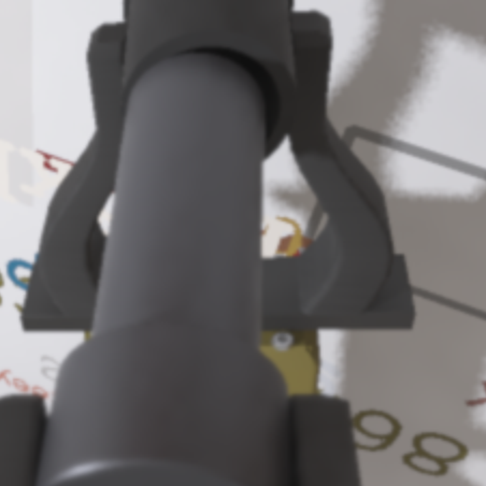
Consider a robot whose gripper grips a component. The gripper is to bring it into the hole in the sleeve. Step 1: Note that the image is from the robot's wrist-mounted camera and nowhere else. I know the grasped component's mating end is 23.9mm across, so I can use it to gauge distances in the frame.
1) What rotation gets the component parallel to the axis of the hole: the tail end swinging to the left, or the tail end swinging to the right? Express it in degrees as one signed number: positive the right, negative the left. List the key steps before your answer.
Tip at [195, 116]
50 mm back along its center line: [175, 340]
If it were straight, that would be at [193, 341]
The difference has a component of 17.4 px to the left
At about 7.03 px/mm, that's 17.4 / 7.03 = 2.5 mm
Its tail end leans asin(2.5 / 50) = 3° that way, so its tip points to the right
Answer: +3

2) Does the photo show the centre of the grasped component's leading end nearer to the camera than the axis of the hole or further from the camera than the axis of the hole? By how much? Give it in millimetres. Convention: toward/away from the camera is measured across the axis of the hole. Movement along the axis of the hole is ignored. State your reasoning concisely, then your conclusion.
Tip at [195, 116], hole at [207, 112]
Gap along the axis ≈ 1.4 mm
Pushed straight in, it lands at [195, 110]
Its miss has a component of 2.0 px nearer to the camera
Scale that way ≈ 4.88 px/mm
Offset = 2.0 / 4.88 = 0.4 mm
Answer: nearer, 0.4 mm

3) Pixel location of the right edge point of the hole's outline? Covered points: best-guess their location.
[280, 110]

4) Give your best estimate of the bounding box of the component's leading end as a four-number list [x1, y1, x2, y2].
[127, 53, 264, 170]

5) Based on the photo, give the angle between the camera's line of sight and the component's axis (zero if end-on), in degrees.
37°

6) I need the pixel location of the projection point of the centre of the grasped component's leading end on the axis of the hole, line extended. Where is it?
[207, 117]
